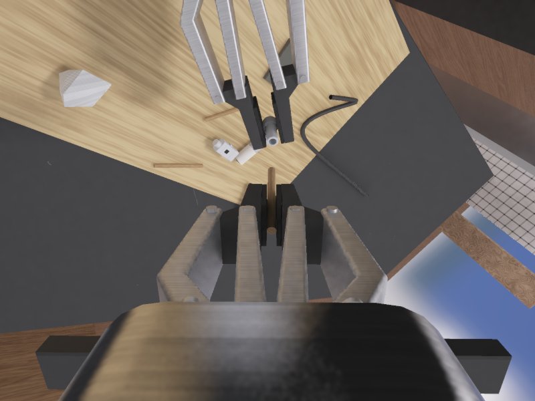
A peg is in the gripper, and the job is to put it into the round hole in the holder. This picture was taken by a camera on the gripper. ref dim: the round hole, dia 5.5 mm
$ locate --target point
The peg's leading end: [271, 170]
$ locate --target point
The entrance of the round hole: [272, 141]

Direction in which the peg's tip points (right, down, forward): [0.01, -0.61, 0.79]
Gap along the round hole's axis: 0.030 m
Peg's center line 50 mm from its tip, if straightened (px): [280, 235]
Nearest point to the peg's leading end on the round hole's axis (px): [277, 171]
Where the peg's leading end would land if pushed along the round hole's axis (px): [267, 140]
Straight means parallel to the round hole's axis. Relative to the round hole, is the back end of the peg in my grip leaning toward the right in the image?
No
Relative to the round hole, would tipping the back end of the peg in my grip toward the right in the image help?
Yes
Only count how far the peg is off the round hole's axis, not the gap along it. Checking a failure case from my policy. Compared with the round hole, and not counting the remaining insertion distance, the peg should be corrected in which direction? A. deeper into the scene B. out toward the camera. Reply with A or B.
A
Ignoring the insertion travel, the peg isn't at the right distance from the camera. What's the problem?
It's too close to the camera.
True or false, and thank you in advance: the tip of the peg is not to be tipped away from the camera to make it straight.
True
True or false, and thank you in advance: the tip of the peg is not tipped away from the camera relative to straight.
False
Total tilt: 12.6 degrees
